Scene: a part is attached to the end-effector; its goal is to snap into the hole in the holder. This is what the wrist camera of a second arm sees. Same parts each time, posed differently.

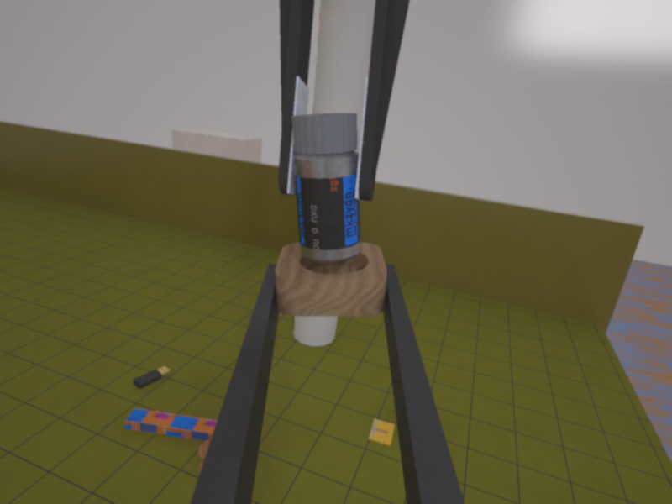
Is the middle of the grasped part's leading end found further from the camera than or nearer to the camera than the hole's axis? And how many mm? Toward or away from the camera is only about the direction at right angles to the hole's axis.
nearer, 6.6 mm
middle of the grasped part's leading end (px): (330, 253)

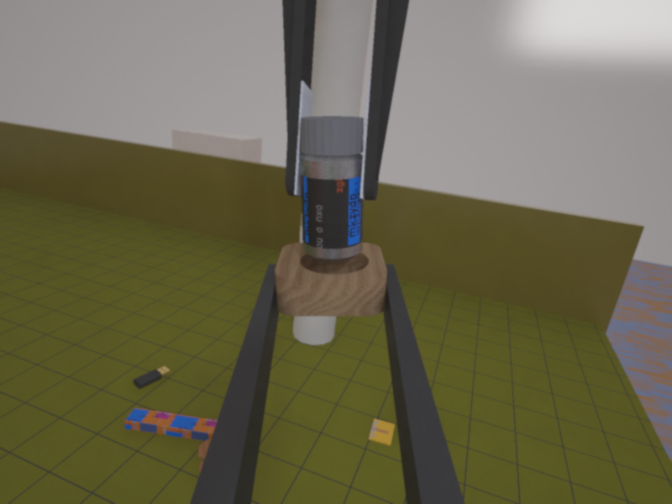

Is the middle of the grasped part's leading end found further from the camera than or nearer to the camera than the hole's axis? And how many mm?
nearer, 1.9 mm
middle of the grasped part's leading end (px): (332, 252)

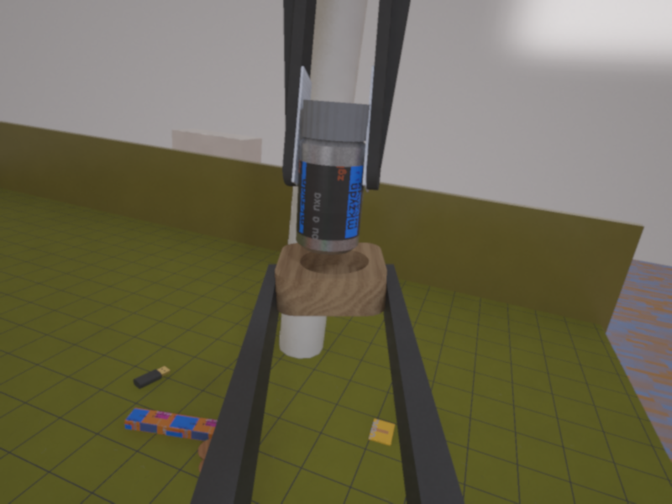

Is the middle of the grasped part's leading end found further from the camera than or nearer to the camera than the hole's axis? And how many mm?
nearer, 9.2 mm
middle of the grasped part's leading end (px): (326, 245)

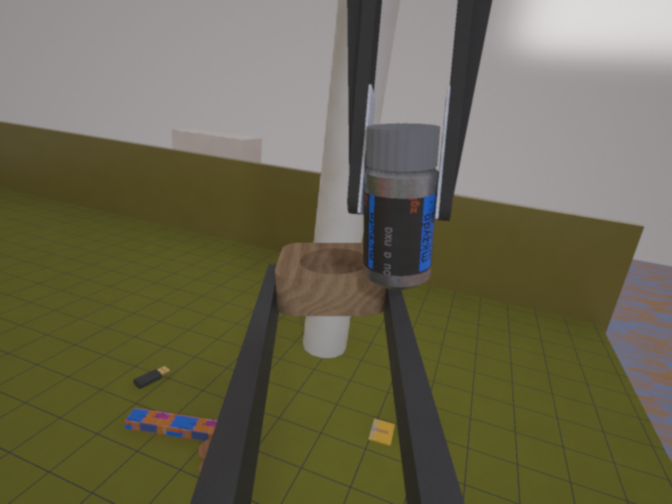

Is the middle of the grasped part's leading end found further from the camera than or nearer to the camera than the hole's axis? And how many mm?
nearer, 21.3 mm
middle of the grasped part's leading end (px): (396, 277)

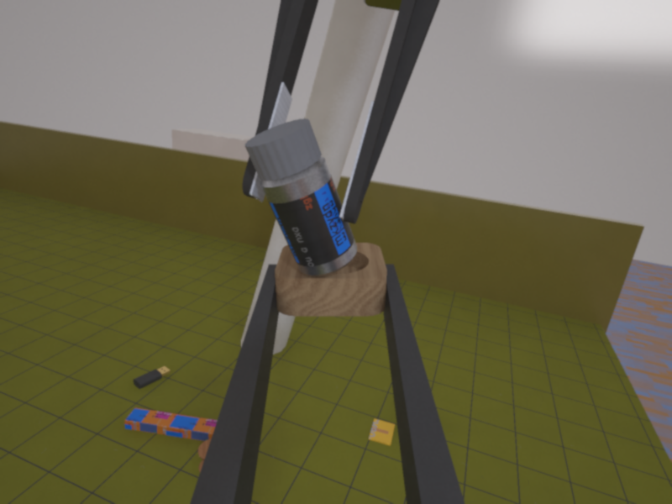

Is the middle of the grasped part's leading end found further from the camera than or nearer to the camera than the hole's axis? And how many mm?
nearer, 9.9 mm
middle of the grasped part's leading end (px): (329, 260)

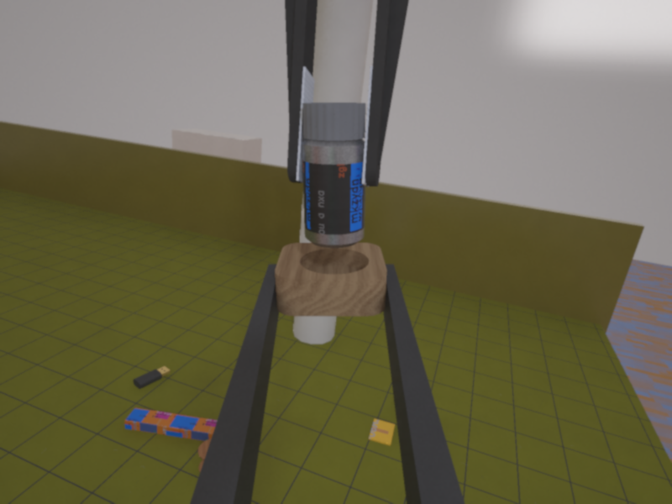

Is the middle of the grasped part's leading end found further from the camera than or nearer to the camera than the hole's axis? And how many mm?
0.0 mm
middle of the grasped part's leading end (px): (334, 239)
